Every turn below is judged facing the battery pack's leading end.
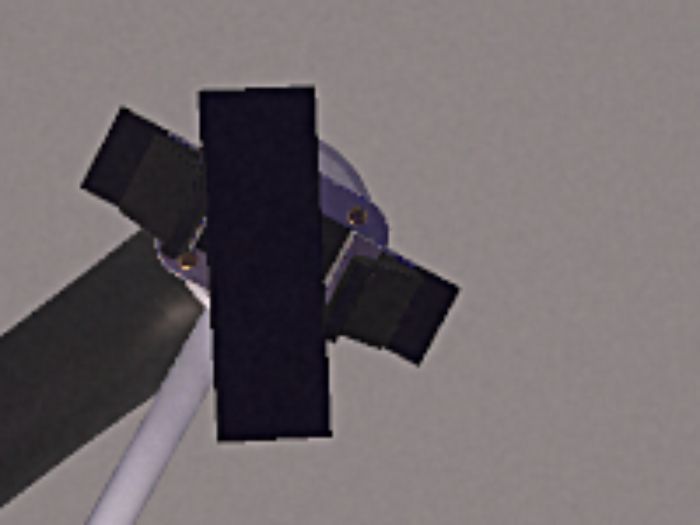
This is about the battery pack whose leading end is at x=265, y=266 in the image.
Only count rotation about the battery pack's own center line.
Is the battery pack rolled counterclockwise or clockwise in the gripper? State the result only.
Counterclockwise
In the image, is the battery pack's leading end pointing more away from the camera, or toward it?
Toward
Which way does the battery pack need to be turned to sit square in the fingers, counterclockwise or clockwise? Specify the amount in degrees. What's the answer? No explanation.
Clockwise, 31°
